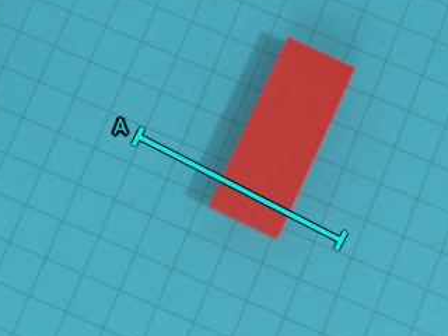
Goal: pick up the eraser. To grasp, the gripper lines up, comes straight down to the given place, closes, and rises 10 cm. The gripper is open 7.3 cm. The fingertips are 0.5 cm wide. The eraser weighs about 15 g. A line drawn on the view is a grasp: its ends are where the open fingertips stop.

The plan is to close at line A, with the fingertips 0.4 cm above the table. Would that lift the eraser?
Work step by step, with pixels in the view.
Open fingertips: (138, 136) and (340, 240)
Way in: clear.
The fingers overlap it by 0.9 cm from their tips.
Width at the pads: 2.3 cm
Once gripped, the pads press on it head-on.
Weight: about 15 g
Center of mass: (281, 137), 2.1 cm horizontally from the middle of where it's gripped
The pads can hold that.
Answer: Yes
